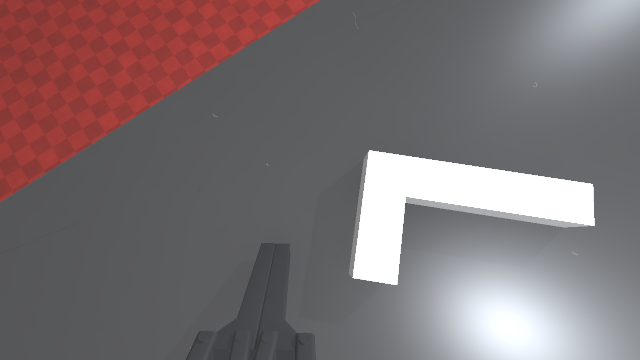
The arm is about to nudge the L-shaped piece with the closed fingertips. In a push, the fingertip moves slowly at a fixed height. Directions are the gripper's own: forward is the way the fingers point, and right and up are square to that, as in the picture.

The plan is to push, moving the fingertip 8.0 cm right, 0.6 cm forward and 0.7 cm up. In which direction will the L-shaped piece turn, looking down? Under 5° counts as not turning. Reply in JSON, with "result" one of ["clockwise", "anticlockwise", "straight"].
{"result": "anticlockwise"}

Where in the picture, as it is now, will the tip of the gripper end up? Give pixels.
(411, 236)

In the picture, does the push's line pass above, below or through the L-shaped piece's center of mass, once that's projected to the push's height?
Below it
